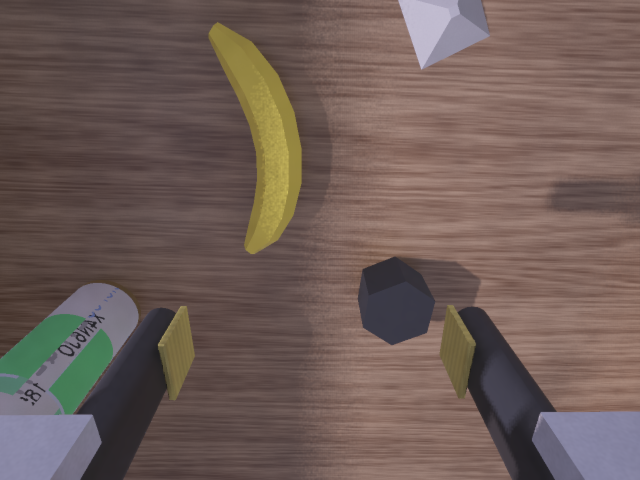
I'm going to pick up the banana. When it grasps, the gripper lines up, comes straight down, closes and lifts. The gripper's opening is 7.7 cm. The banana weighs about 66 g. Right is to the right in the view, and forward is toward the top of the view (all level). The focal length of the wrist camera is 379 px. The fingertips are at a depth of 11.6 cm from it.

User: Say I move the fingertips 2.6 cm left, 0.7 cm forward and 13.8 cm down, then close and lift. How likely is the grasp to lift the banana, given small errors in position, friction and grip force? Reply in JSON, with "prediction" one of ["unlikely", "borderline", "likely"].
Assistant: {"prediction": "unlikely"}
